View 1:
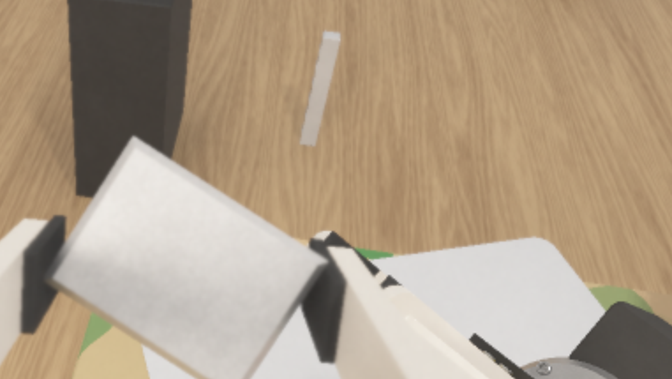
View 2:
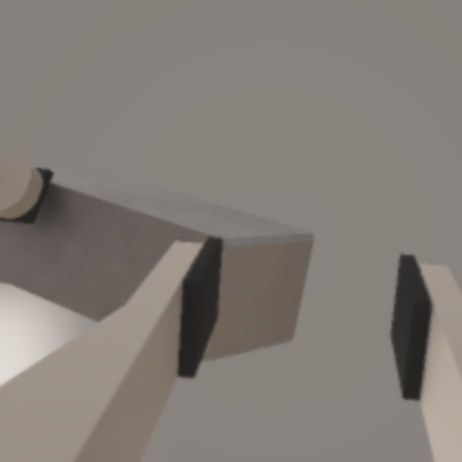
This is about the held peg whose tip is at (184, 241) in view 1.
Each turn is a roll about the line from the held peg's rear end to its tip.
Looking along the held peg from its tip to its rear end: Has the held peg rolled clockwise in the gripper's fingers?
no
